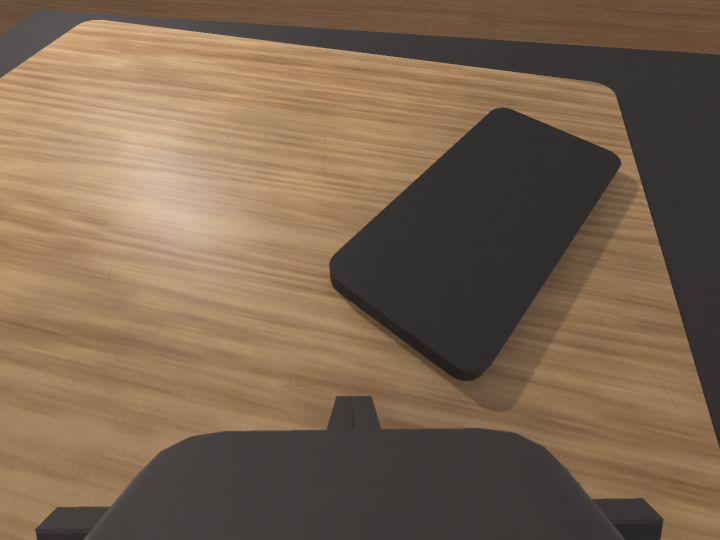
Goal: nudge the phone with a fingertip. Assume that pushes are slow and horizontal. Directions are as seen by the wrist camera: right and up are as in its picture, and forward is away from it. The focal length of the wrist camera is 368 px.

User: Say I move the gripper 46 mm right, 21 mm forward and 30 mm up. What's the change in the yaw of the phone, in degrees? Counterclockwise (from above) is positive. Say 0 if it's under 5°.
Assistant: 9

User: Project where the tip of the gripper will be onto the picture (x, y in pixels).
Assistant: (477, 313)
